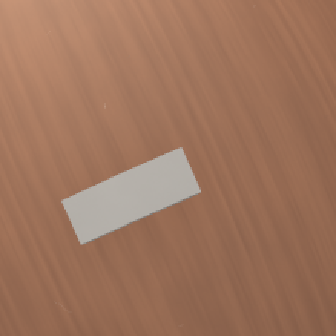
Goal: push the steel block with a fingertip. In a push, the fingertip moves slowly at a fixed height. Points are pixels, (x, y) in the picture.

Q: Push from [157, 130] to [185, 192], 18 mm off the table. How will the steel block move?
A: It slides, and turns clockwise by about 35° (seen from above).

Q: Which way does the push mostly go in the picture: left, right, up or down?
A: down
